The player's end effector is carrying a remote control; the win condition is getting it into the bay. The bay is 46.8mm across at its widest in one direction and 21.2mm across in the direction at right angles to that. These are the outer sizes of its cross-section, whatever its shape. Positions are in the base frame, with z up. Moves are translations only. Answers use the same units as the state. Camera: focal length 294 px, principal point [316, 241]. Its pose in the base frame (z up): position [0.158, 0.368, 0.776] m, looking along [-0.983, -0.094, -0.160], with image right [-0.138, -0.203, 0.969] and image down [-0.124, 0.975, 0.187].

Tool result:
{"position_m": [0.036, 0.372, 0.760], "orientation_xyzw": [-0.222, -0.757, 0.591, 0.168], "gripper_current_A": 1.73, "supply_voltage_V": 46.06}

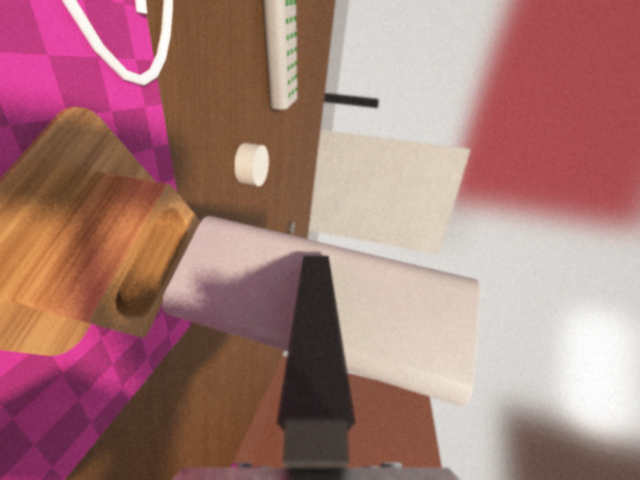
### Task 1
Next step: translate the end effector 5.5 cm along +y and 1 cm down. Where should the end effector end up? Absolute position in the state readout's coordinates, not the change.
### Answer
[0.036, 0.427, 0.750]
